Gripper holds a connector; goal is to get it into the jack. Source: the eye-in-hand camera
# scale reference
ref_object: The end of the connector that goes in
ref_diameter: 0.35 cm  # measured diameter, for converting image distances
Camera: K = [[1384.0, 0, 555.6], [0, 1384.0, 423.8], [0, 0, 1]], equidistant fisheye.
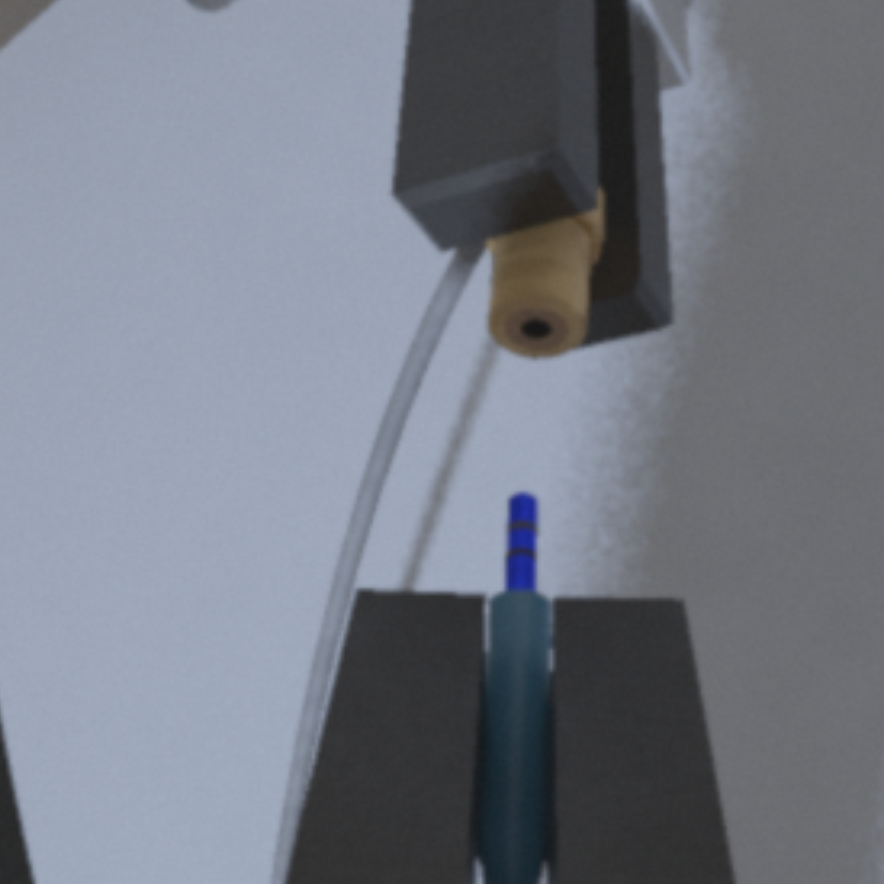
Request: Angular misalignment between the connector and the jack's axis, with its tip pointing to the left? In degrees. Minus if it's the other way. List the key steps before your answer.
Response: Tip at (523, 497)
30 mm back along its center line: (515, 739)
If it were straight, that would be at (504, 738)
The difference has a component of 11.2 px to the right
At about 9.69 px/mm, that's 11.2 / 9.69 = 1.2 mm
Its tail end leans asin(1.2 / 30) = 2° that way, so its tip points to the left
Answer: 2
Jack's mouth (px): (536, 329)
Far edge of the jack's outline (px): (535, 339)
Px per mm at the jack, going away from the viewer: 5.1
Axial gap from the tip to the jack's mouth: 27.1 mm
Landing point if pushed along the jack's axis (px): (537, 319)
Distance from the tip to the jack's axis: 2.0 mm
